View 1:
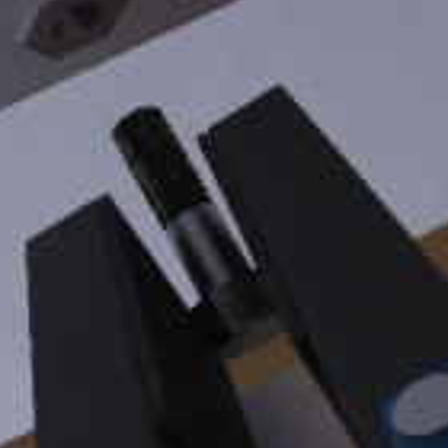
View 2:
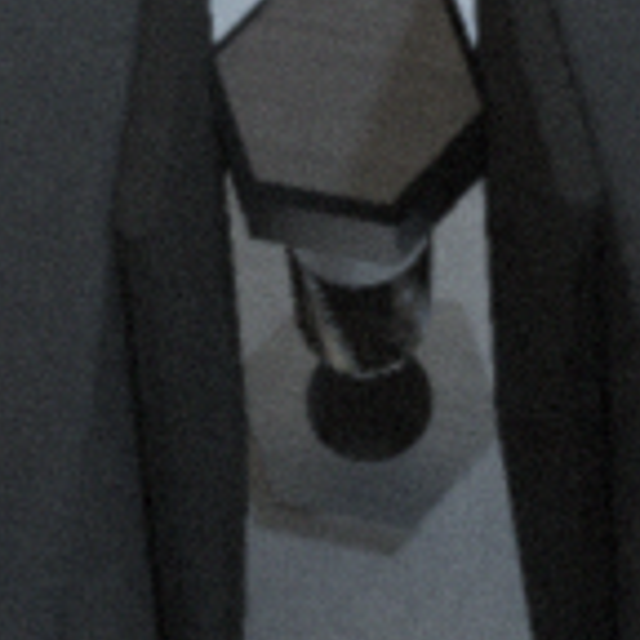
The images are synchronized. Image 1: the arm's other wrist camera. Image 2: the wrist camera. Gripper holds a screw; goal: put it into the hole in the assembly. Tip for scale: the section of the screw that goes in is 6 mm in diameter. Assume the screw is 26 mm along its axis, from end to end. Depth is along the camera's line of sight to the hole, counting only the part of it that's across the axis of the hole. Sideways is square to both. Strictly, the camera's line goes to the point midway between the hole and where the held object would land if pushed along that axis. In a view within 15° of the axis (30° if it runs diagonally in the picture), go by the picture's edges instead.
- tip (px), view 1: (135, 122)
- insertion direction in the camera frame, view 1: [-0.38, -0.81, 0.45]
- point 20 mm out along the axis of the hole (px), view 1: (163, 170)
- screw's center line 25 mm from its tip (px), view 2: (347, 90)
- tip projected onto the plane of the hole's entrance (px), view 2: (370, 401)
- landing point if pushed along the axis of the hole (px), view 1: (76, 21)
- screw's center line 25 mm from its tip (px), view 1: (252, 330)
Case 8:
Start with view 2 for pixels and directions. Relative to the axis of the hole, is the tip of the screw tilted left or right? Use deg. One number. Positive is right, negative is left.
0
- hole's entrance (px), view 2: (369, 400)
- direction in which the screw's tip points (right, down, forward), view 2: [0.09, 0.33, 0.94]
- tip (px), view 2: (363, 312)
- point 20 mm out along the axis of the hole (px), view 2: (359, 266)
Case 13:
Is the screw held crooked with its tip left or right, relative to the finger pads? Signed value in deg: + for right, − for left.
0
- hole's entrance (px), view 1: (76, 20)
